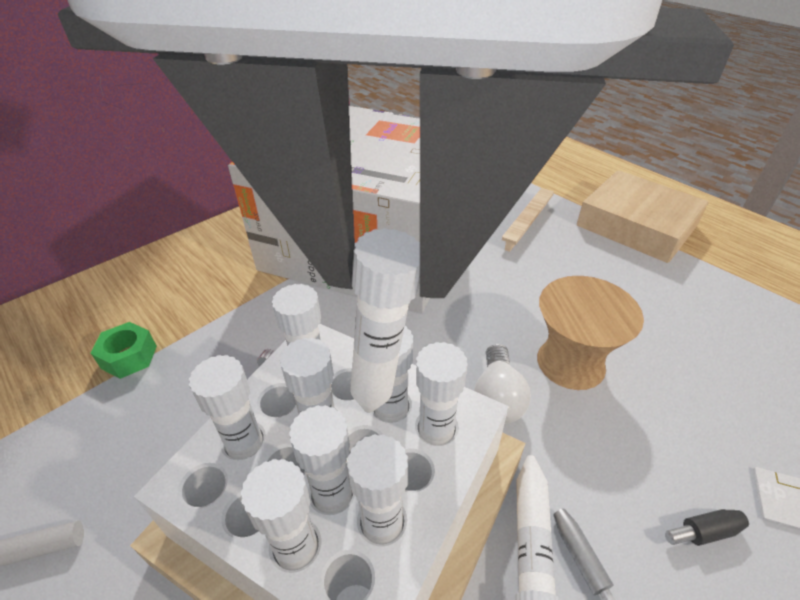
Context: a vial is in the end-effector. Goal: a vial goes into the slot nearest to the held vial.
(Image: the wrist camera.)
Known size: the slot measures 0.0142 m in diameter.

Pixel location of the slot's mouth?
(363, 444)
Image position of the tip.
(368, 408)
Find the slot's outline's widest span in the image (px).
40 px
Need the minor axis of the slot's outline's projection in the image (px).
35 px
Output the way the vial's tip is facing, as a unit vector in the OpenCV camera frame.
[-0.12, 0.70, 0.71]
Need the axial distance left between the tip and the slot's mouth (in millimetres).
23.7 mm
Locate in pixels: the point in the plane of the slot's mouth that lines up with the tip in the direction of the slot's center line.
(372, 446)
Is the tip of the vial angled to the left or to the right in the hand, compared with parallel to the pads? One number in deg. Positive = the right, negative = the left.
-7
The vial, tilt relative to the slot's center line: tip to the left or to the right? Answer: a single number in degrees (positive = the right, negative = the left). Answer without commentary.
-7
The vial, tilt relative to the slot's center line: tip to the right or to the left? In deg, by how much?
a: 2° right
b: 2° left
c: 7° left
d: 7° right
c
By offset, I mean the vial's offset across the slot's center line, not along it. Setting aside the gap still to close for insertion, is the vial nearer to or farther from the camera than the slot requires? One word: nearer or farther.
nearer
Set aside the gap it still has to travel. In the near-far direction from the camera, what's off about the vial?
It's too near the camera.
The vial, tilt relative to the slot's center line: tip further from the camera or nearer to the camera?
further
